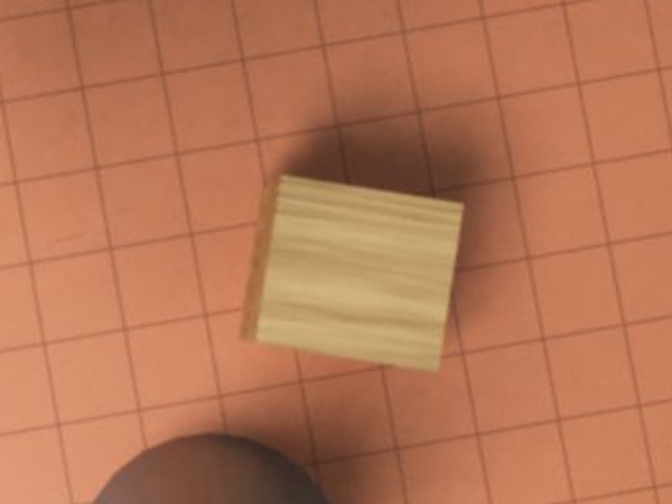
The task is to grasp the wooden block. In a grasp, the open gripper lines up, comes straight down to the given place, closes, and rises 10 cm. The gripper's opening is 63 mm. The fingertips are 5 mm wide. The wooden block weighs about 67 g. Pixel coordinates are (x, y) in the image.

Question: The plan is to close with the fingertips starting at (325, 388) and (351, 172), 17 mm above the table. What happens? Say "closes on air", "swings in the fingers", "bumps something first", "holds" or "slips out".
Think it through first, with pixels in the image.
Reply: Way in: clear.
The fingers overlap it by 33 mm from their tips.
Width at the pads: 45 mm
Once gripped, the pads press on it head-on.
Weight: about 67 g
Center of mass: (344, 275), 1 mm horizontally from the middle of where it's gripped
The pads can hold that.
Answer: holds
